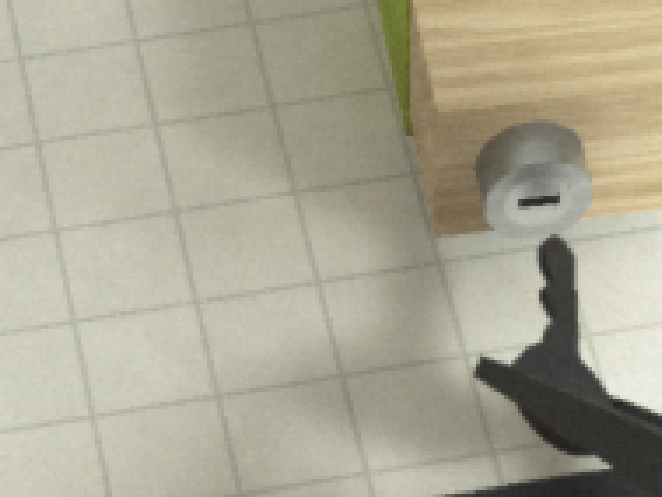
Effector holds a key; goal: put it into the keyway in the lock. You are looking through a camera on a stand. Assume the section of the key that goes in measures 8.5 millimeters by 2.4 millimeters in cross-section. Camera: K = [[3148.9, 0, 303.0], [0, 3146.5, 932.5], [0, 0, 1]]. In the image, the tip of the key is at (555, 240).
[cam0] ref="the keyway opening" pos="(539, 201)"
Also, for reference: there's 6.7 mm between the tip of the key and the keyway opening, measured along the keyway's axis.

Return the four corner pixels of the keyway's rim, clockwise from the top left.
(518, 199), (560, 194), (559, 203), (517, 208)

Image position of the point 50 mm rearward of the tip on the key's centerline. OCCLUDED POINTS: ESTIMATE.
(563, 416)

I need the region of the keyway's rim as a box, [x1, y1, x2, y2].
[517, 194, 560, 208]

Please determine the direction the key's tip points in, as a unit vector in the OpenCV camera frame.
[0.01, -0.83, 0.56]

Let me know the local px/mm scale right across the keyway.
4.9

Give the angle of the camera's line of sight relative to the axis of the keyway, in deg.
48°

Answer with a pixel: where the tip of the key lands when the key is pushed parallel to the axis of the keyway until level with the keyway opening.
(549, 216)

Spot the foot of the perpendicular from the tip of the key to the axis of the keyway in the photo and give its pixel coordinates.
(544, 225)

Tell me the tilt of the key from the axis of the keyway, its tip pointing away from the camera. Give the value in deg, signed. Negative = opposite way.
+6

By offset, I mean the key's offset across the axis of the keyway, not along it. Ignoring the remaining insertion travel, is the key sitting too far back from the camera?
Yes.

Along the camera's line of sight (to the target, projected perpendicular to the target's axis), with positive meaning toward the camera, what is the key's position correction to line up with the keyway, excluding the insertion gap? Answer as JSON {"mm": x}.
{"mm": 5.3}

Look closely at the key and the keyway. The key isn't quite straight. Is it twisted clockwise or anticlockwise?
clockwise

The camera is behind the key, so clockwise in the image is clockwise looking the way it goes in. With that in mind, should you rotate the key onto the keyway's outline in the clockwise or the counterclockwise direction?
Rotate it in the counterclockwise direction.

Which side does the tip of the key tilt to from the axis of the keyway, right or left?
Right

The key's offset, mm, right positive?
1.4 mm

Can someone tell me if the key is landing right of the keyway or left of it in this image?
It's landing right of it.
